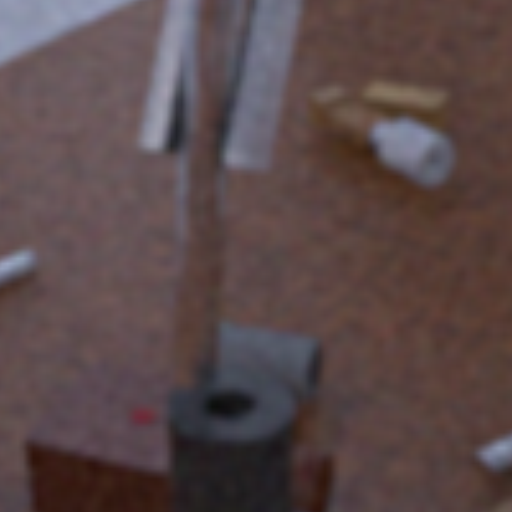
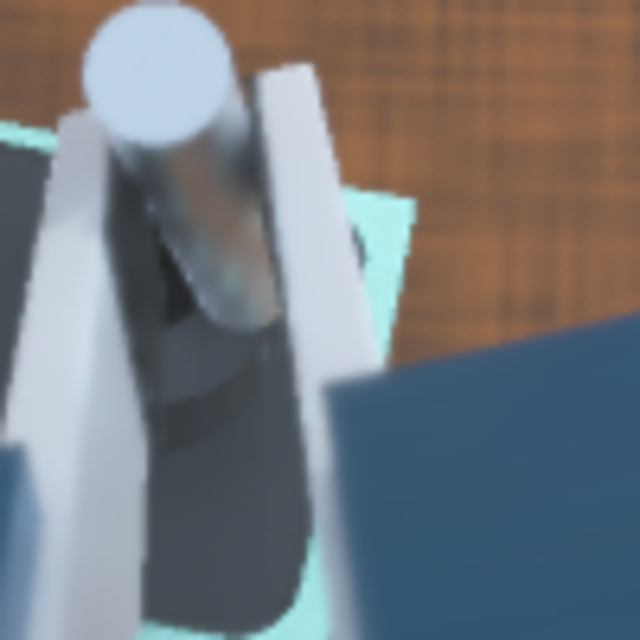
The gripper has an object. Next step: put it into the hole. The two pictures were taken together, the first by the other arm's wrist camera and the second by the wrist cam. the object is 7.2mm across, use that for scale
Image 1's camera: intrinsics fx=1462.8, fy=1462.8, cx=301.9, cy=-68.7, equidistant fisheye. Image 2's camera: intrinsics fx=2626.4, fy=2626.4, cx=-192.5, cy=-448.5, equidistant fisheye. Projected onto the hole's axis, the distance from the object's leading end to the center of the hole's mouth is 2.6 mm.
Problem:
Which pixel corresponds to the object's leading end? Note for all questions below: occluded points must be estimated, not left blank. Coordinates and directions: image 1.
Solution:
(193, 375)
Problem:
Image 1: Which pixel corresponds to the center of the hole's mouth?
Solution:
(229, 403)
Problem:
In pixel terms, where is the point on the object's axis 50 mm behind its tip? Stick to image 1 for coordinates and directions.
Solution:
(210, 68)
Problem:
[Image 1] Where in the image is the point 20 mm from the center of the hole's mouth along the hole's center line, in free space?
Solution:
(226, 287)
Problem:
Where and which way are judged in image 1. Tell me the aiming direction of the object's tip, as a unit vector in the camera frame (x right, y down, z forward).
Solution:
[-0.08, 0.95, 0.31]
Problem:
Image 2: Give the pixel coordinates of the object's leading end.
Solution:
(244, 282)
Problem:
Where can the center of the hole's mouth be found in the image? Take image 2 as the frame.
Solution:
(155, 276)
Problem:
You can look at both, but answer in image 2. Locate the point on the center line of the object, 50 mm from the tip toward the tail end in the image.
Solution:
(186, 141)
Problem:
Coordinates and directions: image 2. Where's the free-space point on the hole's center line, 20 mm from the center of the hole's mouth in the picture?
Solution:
(153, 229)
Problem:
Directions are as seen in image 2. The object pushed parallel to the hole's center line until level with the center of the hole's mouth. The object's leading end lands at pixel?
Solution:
(244, 287)
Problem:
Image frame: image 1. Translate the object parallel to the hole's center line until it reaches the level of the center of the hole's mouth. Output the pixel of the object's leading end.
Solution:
(194, 389)
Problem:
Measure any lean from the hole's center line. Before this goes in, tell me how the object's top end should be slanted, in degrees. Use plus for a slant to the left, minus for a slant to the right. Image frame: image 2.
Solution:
-5°
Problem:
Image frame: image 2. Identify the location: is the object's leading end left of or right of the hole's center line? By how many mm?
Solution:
Right, 6 mm
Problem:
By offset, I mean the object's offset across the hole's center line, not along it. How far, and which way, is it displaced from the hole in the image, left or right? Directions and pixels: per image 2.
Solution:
6 mm right
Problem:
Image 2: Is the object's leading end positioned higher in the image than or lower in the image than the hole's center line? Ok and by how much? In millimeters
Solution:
Lower, 1 mm
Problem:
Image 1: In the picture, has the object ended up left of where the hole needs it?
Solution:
Yes
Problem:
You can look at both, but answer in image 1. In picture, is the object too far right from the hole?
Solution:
No
